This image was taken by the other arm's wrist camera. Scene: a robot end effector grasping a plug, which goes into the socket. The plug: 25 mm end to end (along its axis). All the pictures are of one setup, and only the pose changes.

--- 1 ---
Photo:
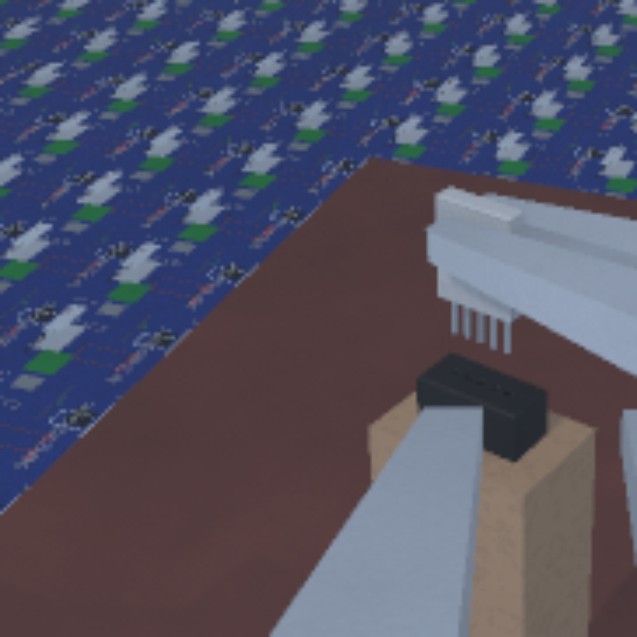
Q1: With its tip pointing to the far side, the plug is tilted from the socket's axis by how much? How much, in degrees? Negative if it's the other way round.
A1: 0
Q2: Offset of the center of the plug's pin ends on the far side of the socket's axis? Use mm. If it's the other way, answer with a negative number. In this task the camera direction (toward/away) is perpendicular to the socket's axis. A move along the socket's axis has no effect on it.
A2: 0
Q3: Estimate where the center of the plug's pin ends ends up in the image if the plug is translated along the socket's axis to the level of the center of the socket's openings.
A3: x=481, y=382
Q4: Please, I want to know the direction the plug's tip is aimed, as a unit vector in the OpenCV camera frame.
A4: [-0.01, 0.86, 0.52]

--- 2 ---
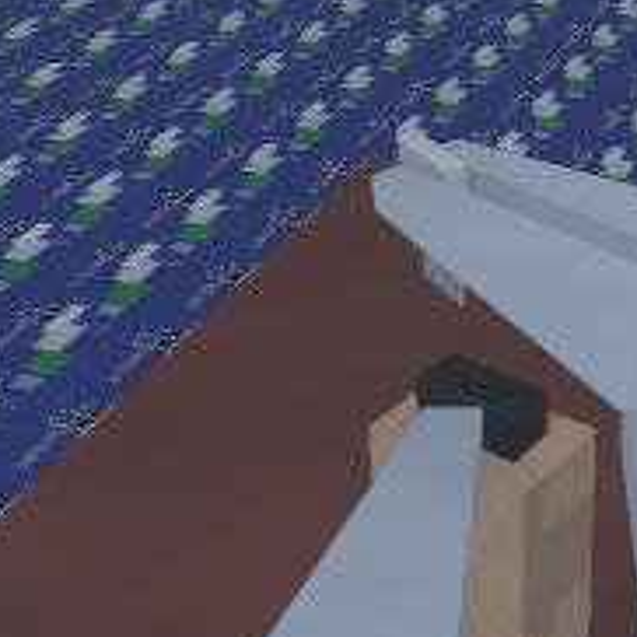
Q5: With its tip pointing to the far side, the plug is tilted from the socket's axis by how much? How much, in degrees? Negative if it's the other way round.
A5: 2
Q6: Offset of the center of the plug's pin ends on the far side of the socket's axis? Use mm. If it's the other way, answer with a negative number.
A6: 4
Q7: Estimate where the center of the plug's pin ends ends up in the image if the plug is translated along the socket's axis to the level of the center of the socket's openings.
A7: x=446, y=369
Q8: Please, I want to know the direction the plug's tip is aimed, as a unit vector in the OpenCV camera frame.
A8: [0.04, 0.84, 0.54]

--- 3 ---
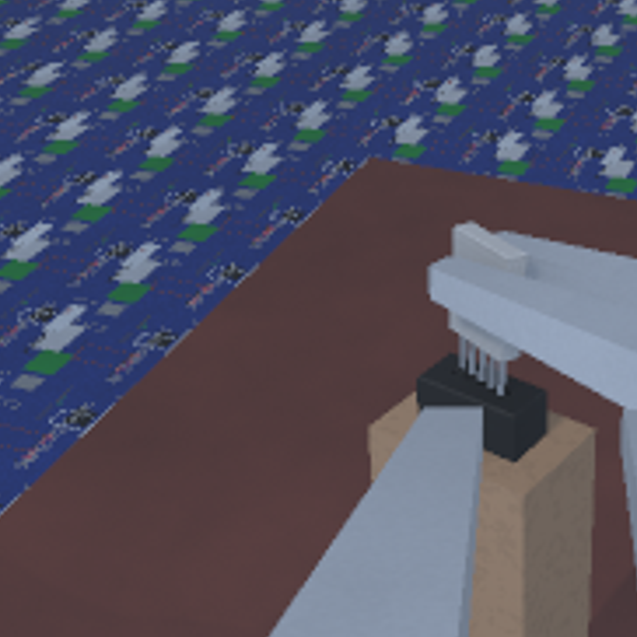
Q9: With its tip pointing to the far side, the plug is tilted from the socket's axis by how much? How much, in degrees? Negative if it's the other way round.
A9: -5
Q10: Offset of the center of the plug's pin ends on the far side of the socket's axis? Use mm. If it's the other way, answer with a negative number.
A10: 0
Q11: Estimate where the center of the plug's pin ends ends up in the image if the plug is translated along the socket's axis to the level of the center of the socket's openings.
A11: x=481, y=382
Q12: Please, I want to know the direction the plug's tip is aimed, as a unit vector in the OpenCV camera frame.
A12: [-0.07, 0.89, 0.44]

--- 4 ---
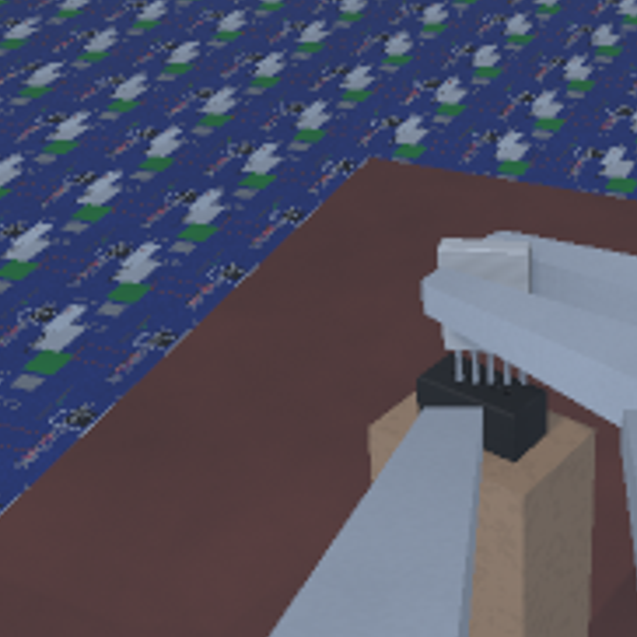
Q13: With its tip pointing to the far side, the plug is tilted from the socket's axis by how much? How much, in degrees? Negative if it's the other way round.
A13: -1
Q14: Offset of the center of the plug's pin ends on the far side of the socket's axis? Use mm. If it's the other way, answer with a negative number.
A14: -1
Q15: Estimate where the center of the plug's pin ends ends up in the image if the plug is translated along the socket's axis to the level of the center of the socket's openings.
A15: x=491, y=386
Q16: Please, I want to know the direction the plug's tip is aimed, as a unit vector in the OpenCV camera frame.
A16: [0.03, 0.87, 0.50]

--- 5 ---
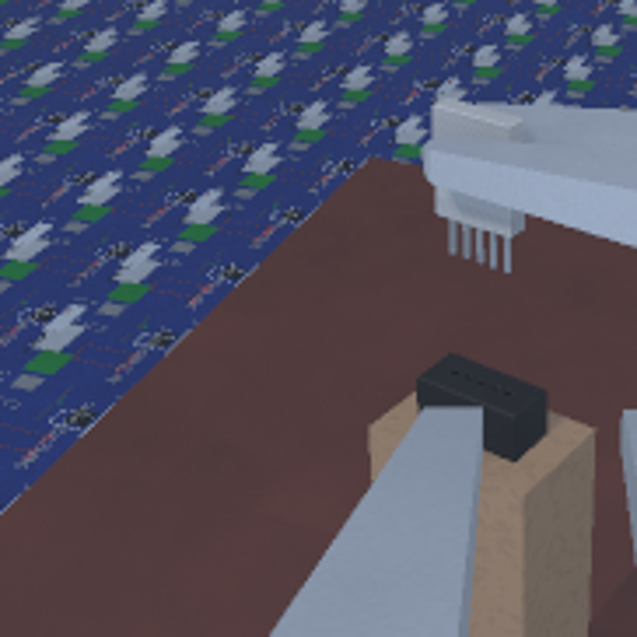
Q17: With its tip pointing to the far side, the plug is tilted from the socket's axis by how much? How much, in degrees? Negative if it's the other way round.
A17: 0
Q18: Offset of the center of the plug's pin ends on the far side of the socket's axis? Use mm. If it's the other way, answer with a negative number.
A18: 0
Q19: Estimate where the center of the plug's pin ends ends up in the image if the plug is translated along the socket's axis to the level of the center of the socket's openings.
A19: x=482, y=382
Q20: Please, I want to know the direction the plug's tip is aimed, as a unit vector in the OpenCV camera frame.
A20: [0.00, 0.86, 0.51]

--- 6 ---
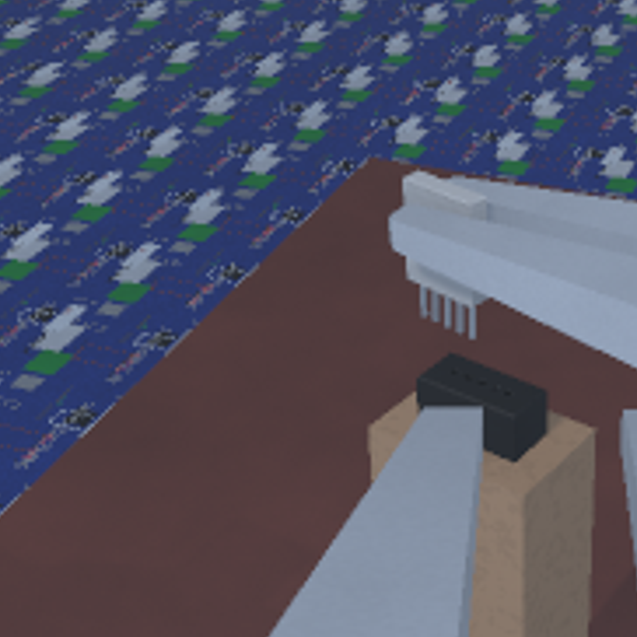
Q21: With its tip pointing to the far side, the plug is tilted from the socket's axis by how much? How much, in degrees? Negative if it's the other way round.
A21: 0
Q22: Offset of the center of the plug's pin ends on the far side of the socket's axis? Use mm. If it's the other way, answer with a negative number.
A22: 3
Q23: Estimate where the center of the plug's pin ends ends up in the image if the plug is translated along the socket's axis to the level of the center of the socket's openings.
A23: x=449, y=372
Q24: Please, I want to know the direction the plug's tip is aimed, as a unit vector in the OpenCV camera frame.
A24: [-0.01, 0.86, 0.52]
